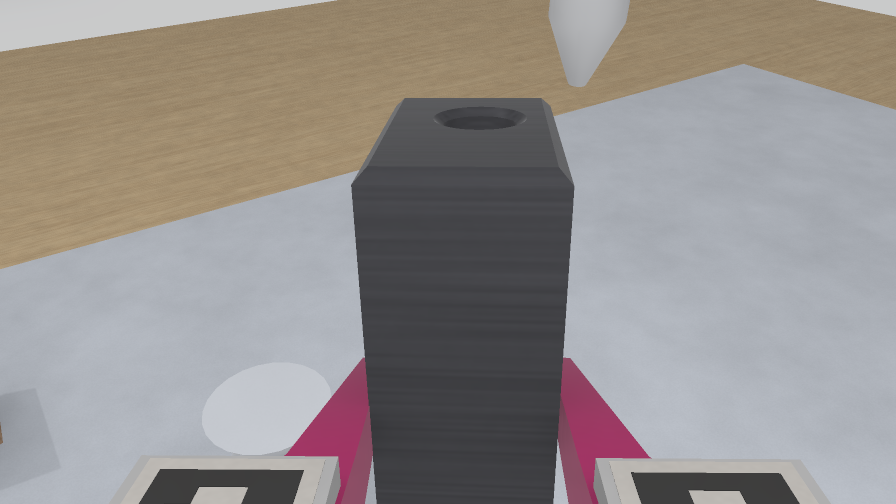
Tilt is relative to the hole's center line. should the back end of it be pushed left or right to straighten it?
left

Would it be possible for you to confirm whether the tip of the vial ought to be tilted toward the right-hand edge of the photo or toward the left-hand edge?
It ought to be tilted toward the right-hand edge.

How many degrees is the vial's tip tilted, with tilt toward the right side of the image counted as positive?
-4°

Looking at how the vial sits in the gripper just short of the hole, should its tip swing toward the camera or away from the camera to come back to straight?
Its tip should swing 12° toward the camera.

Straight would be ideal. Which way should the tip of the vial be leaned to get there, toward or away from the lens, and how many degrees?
Toward the lens, 12°

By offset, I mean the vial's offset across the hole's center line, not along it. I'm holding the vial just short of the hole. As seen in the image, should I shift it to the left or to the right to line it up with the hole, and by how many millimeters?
To the left, 11 mm

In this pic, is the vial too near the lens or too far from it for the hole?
Too far

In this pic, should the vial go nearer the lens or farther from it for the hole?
Nearer
